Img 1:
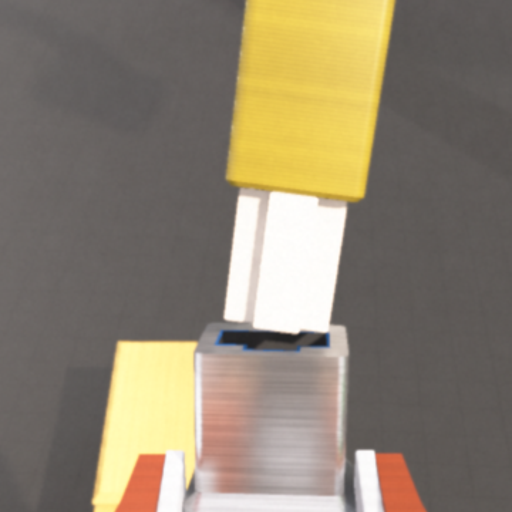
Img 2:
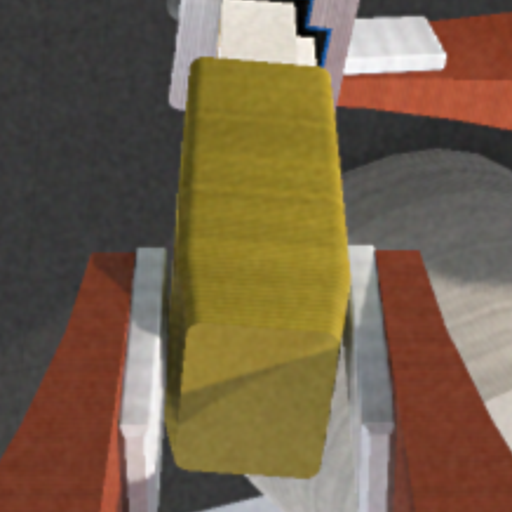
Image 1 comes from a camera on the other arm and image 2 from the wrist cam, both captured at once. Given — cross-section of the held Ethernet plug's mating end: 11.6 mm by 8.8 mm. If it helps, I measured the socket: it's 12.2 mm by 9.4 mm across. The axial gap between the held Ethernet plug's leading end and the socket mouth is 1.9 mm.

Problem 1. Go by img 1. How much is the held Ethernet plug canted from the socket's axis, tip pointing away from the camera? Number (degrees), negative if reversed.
1
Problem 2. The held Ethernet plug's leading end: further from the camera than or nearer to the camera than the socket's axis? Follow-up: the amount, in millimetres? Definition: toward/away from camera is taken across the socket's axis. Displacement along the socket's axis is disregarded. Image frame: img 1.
further, 1 mm
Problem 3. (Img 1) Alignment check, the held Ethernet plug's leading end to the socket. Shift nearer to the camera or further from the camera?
nearer
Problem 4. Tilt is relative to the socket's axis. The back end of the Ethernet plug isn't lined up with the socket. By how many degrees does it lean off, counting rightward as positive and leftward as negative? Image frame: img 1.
+7°
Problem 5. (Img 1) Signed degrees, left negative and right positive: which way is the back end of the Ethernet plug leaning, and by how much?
+7°
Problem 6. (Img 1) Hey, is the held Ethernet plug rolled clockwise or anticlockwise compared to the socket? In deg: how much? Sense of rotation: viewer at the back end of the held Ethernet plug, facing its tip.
anticlockwise, 3°
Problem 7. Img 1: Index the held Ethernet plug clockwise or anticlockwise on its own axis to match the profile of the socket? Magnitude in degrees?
clockwise, 3°
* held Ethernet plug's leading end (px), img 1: (275, 320)
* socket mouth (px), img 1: (273, 338)
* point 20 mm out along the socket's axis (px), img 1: (276, 159)
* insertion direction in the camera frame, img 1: [-0.01, 0.96, 0.28]
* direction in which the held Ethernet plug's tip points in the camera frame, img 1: [-0.13, 0.95, 0.29]
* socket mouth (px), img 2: (262, 47)
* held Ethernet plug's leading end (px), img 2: (252, 55)
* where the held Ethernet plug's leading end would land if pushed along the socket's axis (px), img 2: (252, 44)
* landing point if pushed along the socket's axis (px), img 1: (275, 336)
